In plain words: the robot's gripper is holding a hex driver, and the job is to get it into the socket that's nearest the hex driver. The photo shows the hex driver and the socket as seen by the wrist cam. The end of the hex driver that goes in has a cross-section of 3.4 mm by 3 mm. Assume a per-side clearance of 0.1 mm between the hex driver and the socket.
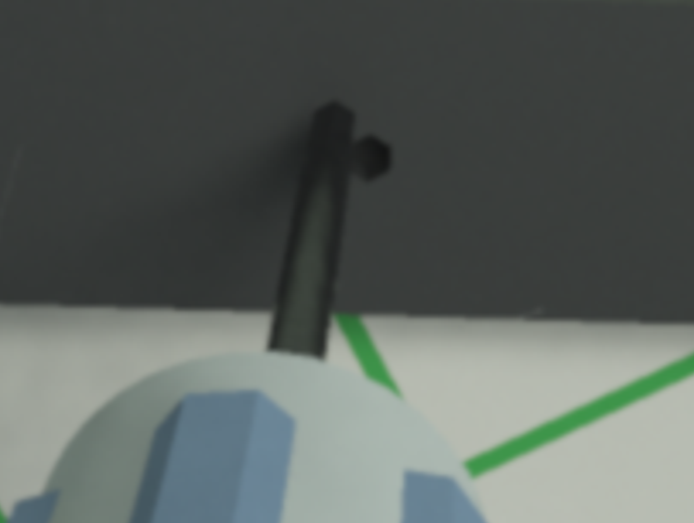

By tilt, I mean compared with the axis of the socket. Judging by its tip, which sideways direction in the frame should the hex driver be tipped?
Left

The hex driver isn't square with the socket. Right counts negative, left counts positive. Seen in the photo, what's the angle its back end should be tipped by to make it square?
-7°

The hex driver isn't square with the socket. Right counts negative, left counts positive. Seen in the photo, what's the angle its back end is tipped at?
7°

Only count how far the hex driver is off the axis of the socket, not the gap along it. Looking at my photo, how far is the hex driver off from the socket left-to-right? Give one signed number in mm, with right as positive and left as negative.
-1.7 mm

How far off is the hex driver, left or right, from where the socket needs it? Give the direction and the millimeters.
1.7 mm left

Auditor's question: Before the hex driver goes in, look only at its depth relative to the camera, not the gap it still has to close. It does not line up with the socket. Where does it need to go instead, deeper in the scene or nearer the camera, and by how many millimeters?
Deeper in the scene, 3.4 mm

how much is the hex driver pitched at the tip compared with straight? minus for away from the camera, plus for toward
-3°
